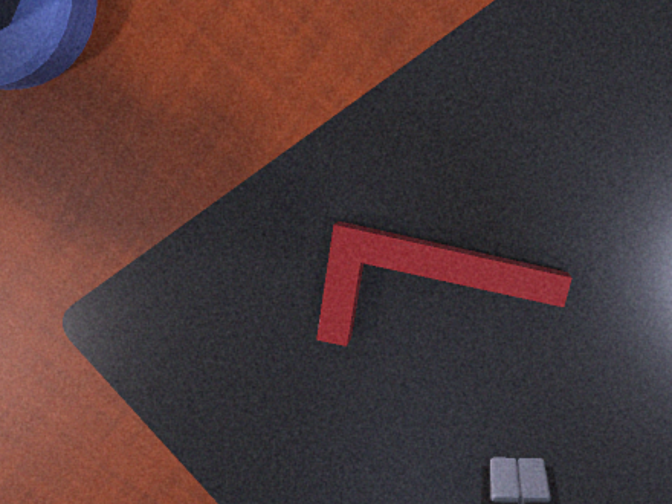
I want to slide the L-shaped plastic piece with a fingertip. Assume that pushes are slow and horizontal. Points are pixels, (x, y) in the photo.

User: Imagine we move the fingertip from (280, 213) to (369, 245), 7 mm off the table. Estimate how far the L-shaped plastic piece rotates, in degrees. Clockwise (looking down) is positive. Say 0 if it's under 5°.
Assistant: 0
